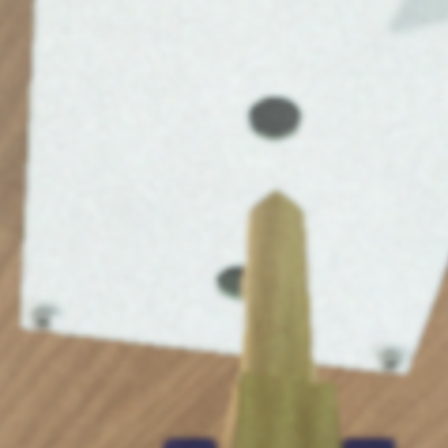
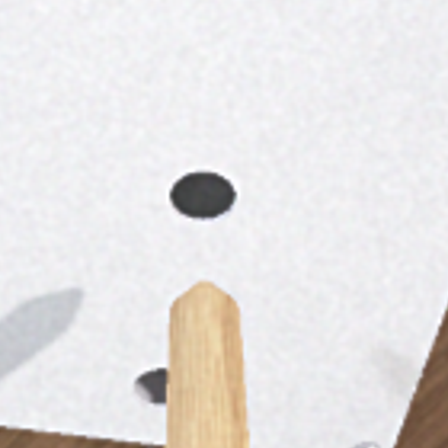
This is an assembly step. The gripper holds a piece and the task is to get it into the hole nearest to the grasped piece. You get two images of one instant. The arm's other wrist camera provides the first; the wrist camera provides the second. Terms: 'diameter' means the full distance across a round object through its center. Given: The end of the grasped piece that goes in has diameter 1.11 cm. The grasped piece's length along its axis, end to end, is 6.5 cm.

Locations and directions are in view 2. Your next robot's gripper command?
It's lined up and straight, so guide it straight in.
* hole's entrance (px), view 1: (274, 118)
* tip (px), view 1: (276, 193)
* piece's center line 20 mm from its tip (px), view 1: (277, 277)
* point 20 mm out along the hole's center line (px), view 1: (276, 182)
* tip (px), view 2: (204, 286)
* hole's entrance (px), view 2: (202, 198)
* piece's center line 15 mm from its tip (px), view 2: (205, 355)
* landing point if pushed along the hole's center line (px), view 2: (202, 199)
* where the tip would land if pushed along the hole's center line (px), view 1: (274, 117)

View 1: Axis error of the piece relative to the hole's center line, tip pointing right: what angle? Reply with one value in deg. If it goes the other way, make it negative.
0

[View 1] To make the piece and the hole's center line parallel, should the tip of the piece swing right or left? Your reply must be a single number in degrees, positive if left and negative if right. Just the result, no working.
0
